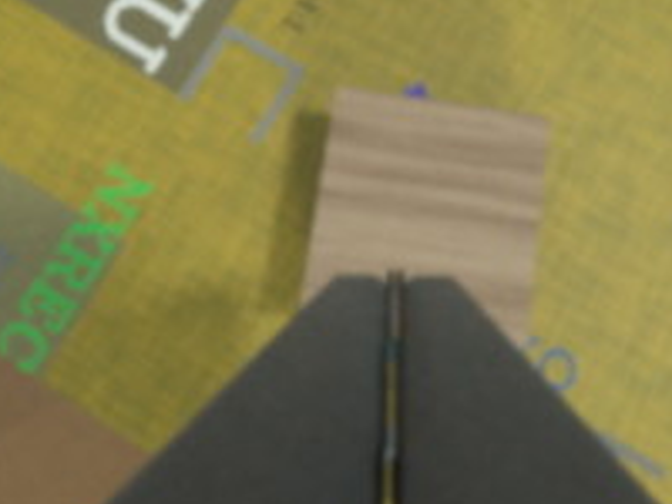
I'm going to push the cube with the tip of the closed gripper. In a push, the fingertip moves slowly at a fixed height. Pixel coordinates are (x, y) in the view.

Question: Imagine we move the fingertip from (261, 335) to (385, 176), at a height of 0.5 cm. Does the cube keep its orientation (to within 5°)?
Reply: No
